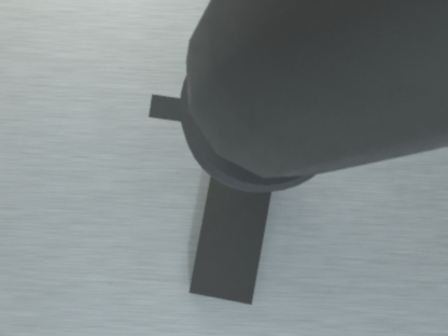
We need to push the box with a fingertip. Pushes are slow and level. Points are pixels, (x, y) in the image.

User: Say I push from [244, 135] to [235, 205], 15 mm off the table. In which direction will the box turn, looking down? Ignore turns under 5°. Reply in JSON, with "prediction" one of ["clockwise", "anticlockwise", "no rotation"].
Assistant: {"prediction": "no rotation"}
